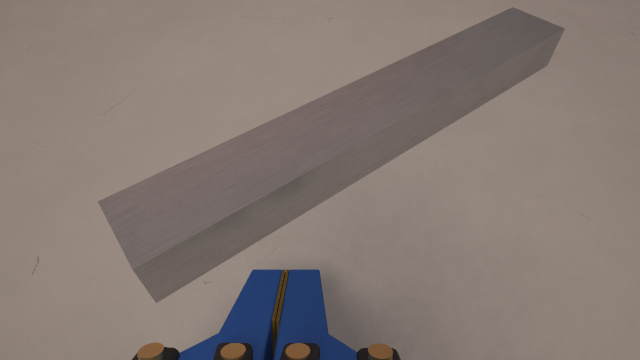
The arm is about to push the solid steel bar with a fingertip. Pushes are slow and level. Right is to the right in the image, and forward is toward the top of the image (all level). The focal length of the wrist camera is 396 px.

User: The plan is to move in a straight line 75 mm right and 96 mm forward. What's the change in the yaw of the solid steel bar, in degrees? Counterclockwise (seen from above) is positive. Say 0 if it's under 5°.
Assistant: 0
